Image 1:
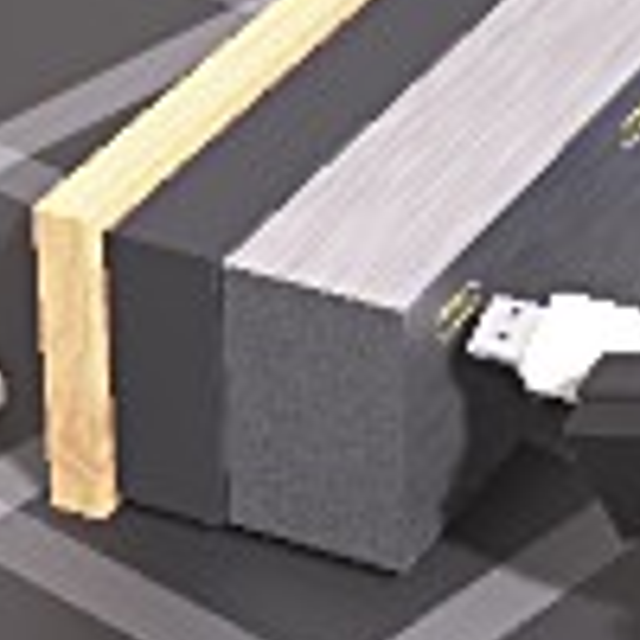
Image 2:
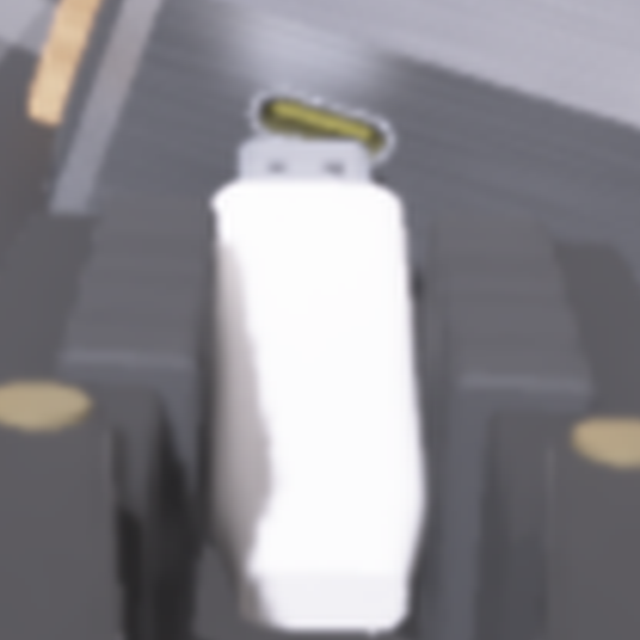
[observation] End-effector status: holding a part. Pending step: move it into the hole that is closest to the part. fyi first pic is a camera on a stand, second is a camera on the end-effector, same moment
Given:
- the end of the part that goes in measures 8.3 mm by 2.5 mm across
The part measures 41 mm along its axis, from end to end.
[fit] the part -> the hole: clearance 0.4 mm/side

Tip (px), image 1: x=482, y=324
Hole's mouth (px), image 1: x=457, y=311
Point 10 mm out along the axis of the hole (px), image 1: x=539, y=333
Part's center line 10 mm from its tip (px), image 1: x=567, y=346
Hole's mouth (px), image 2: x=321, y=127
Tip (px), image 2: x=303, y=153
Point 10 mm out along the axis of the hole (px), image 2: x=319, y=212
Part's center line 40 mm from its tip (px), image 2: x=321, y=591
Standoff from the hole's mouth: 3.6 mm
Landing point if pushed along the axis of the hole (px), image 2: x=304, y=123
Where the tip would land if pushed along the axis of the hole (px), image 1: x=452, y=316
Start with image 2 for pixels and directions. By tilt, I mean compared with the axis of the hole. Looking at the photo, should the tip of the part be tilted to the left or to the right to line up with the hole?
To the right.
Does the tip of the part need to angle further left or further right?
Further right
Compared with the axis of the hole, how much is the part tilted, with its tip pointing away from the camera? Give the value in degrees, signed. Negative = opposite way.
-3
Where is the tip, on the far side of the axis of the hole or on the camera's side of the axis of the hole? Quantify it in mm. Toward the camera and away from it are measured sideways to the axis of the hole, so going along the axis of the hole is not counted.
Camera's side, 0.2 mm
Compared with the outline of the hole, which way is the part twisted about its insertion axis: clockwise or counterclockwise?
It's twisted counterclockwise.
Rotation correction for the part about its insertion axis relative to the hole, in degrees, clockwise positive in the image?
+16
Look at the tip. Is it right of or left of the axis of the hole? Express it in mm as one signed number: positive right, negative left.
-1.1
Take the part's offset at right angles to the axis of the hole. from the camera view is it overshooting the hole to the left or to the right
to the left
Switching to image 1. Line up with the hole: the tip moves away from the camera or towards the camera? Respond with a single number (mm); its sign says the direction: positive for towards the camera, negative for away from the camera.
-0.9
